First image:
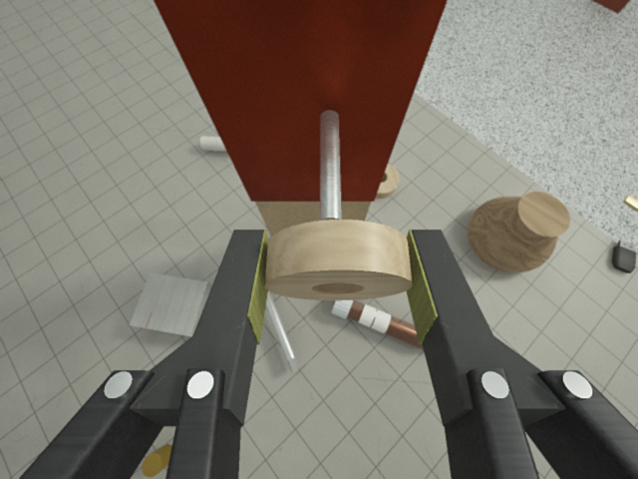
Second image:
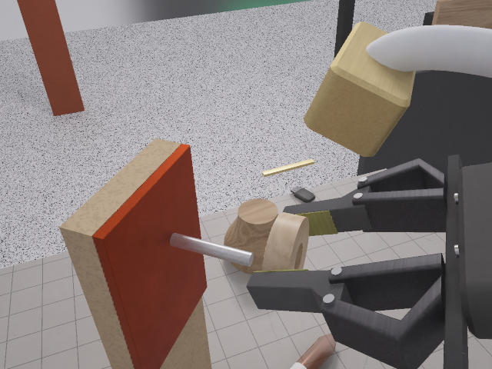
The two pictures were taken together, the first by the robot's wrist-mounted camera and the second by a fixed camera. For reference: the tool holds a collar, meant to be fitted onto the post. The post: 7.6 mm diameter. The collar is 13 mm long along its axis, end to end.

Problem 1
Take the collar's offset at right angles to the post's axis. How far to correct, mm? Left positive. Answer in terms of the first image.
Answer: 1.8 mm
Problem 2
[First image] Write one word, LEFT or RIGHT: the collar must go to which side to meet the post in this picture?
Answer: LEFT
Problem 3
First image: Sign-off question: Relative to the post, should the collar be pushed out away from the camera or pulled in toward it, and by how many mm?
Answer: Out away from the camera, 8.4 mm
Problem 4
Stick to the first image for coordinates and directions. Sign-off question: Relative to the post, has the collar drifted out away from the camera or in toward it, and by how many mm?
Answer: In toward the camera, 8.4 mm
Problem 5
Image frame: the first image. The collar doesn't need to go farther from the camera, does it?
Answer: Yes, it does.
